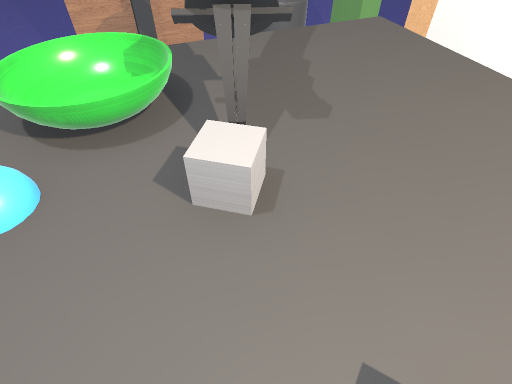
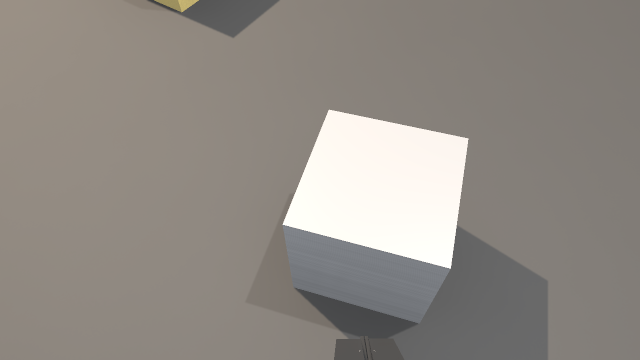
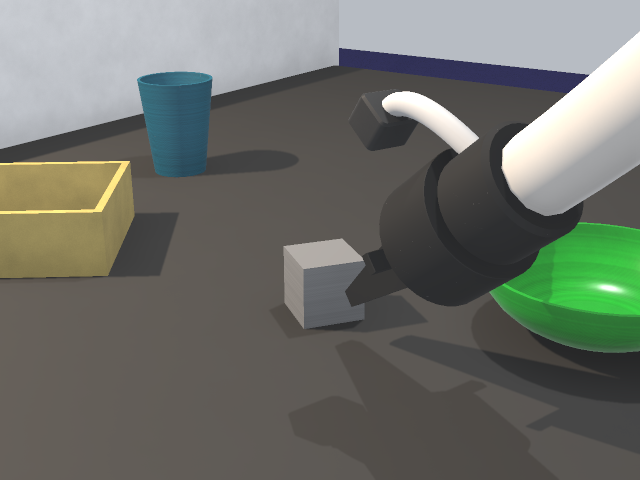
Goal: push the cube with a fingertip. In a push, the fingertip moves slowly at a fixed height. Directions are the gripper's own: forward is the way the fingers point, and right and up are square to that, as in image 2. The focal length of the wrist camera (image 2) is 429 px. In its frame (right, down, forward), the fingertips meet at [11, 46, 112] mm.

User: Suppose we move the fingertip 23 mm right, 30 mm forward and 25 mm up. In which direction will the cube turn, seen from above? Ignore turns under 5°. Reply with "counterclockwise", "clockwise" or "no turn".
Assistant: counterclockwise

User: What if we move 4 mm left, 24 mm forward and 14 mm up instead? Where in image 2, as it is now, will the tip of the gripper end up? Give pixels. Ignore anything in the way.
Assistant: [344, 265]

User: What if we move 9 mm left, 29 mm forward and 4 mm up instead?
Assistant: [328, 288]

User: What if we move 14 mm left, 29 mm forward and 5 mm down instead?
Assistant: [313, 311]

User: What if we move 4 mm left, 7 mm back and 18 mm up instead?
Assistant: [350, 308]
